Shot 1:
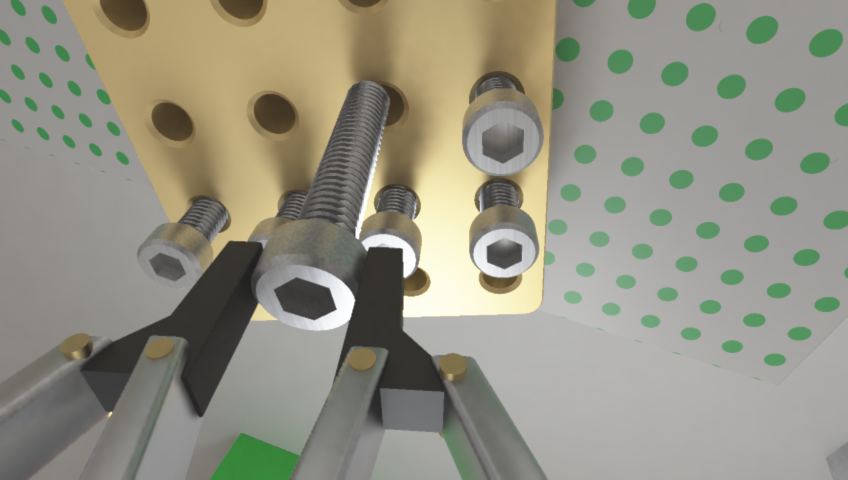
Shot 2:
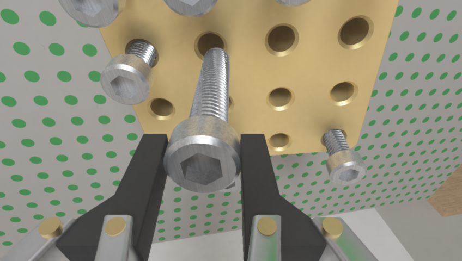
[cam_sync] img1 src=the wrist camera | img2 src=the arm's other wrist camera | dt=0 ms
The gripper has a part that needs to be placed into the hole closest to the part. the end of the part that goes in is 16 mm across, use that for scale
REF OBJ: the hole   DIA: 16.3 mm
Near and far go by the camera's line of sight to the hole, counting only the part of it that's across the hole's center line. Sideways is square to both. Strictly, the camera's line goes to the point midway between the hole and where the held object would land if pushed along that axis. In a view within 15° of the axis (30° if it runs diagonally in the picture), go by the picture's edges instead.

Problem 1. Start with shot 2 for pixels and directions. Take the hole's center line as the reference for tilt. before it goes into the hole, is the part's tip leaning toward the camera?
no

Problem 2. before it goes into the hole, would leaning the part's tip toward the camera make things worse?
no

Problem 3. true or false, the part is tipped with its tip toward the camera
false

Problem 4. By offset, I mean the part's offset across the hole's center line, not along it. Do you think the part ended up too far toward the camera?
No

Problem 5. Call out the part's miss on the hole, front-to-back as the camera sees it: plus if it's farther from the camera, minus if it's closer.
+4 mm

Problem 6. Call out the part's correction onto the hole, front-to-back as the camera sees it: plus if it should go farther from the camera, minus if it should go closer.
-4 mm

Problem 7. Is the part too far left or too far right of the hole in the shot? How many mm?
Right, 4 mm
